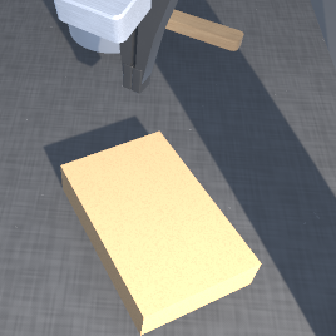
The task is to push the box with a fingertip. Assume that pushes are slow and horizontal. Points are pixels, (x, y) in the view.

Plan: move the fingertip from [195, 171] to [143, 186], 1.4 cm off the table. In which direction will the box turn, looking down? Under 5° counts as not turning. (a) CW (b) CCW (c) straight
b
